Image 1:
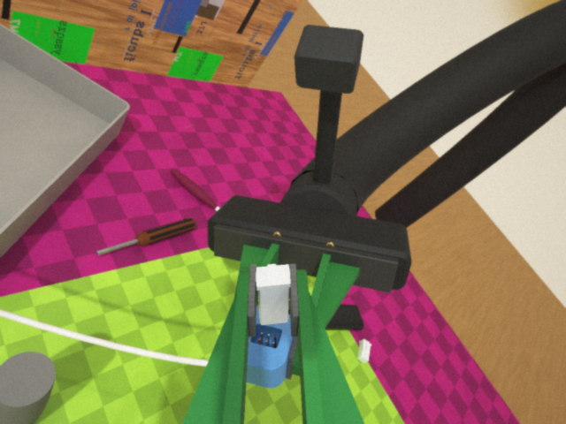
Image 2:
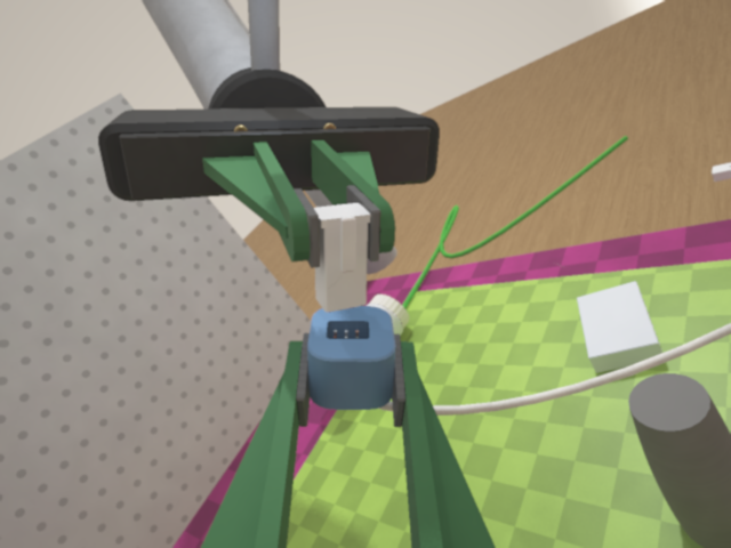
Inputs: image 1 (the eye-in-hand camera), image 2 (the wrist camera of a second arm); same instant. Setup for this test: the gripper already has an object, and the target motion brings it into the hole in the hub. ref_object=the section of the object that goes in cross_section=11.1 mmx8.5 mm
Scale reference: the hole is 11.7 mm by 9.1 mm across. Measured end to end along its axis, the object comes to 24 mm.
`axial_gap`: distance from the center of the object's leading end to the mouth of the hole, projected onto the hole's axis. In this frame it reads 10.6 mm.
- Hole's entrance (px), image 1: [266, 335]
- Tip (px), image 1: [273, 315]
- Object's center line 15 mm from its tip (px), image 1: [273, 291]
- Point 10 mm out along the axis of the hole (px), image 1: [266, 321]
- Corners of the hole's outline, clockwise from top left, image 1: [256, 323], [282, 329], [277, 348], [249, 341]
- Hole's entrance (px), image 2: [348, 329]
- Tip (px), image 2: [340, 301]
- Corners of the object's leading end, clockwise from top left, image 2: [314, 298], [354, 290], [366, 305], [325, 313]
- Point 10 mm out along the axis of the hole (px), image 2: [348, 297]
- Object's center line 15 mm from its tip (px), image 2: [340, 247]
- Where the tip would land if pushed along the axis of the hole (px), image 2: [340, 336]
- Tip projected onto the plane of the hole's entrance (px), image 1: [273, 329]
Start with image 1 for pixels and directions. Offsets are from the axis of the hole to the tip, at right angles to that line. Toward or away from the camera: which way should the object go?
Toward the camera
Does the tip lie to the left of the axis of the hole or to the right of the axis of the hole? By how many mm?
3 mm right
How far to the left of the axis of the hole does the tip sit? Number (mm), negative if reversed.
-3
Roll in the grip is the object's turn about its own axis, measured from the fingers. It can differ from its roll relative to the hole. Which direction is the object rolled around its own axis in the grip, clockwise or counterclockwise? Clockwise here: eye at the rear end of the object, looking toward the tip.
Counterclockwise
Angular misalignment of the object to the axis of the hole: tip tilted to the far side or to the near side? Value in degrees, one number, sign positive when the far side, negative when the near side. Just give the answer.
0
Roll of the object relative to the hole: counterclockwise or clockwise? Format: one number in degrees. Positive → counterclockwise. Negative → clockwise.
23
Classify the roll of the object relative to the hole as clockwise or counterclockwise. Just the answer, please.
Counterclockwise
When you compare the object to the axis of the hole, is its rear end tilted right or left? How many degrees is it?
0°
